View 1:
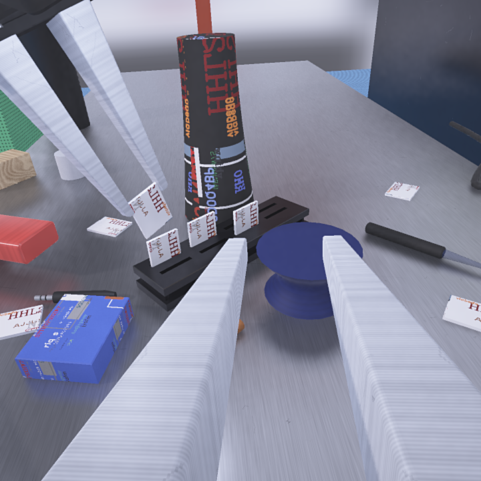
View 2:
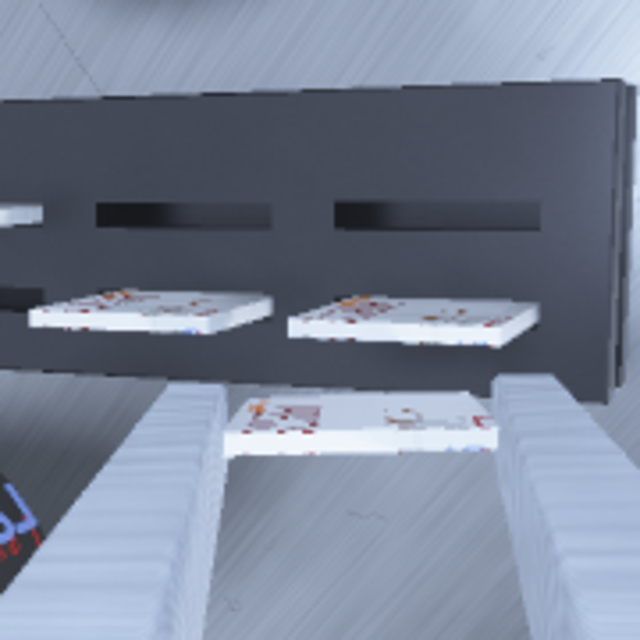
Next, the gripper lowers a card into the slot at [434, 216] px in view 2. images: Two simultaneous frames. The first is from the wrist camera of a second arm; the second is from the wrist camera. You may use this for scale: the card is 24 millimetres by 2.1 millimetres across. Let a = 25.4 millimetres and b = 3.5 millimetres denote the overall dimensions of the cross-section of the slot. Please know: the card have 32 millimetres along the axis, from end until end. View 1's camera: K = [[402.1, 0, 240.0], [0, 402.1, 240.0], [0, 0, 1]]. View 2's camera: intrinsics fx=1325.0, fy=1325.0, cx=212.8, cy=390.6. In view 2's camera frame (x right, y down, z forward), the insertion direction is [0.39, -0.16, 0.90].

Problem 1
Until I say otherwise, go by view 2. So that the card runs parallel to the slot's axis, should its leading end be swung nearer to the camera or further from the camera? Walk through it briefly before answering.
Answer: Leading end at [358, 403]
30 mm back along its center line: [359, 438]
If it were straight, that would be at [259, 460]
The difference has a component of 94.6 px nearer to the camera
At about 10.41 px/mm, that's 94.6 / 10.41 = 9.1 mm
Its rear end leans asin(9.1 / 30) = 18° that way, so its leading end points further from the camera
Final answer: Nearer
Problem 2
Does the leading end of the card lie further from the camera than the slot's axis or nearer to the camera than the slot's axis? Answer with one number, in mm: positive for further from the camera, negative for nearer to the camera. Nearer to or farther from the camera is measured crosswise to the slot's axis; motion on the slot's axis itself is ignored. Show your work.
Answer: View 2: leading end at [358, 403], slot at [434, 216]
View 1: leading end at [159, 227], slot at [176, 265]
Let g be the gap along the axis, d the offset away from view 2's camera, and s the offset downward in view 2
s ≈ 17.1 mm
In view 2 it looks 11.3 mm out along the axis: 0.24 g + 0.95 d - 0.21 s = 11.3
In view 1 it looks 27.5 mm out along the axis: 0.82 g + 0.45 d + 0.34 s = 27.5
Solving: g = 20.7 mm, d = 10.4 mm
Final answer: 10.4
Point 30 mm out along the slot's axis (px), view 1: [170, 227]
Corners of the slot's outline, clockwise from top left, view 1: [159, 272], [189, 256], [192, 258], [162, 274]
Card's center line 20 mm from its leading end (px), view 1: [148, 206]
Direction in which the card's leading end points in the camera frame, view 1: [0.20, 0.66, 0.72]
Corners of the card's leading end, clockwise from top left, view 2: [249, 397], [468, 391], [468, 410], [250, 415]
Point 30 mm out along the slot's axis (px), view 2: [361, 228]
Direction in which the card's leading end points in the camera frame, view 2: [0.11, -0.09, 0.99]
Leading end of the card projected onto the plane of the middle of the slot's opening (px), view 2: [407, 375]
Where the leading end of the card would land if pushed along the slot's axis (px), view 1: [163, 252]
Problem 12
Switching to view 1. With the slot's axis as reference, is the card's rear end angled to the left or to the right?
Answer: Left
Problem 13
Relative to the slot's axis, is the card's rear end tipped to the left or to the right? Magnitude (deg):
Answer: 13 deg left
